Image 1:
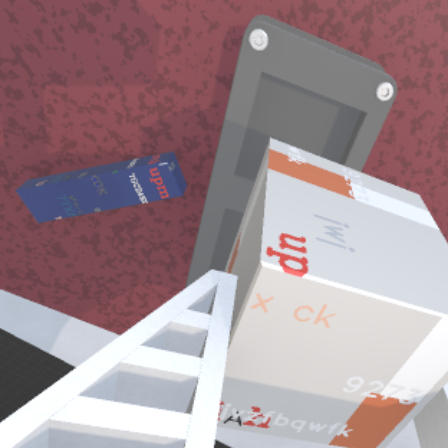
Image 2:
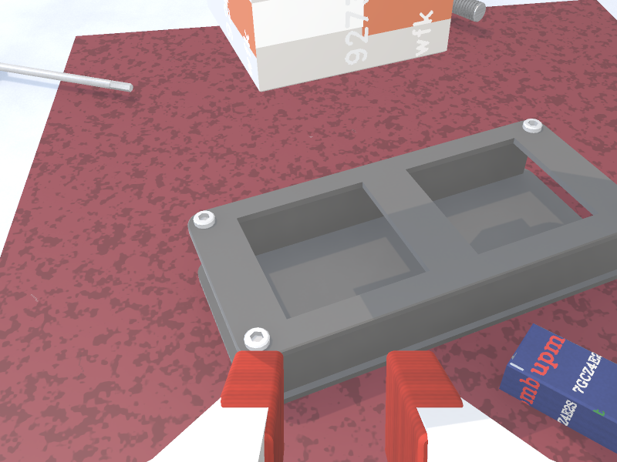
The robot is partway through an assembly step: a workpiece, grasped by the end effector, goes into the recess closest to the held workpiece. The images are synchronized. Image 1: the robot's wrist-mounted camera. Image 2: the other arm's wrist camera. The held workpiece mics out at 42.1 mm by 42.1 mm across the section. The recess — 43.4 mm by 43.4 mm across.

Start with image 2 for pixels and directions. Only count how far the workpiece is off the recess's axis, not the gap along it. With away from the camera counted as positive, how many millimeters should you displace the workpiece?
-3.4 mm
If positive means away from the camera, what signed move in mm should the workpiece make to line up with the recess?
-3.4 mm
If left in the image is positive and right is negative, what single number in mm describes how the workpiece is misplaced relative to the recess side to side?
+1.7 mm
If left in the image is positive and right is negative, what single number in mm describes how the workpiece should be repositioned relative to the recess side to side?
-1.7 mm
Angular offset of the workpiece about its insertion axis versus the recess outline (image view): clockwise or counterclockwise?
clockwise
